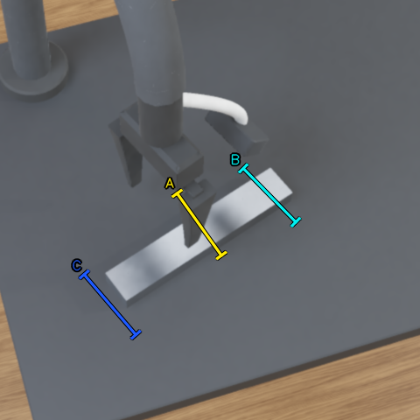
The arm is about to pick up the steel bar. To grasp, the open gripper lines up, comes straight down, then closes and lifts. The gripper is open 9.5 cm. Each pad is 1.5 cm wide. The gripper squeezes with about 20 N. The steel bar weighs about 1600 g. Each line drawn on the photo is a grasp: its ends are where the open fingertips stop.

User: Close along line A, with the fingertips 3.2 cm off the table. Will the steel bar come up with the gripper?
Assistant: No.
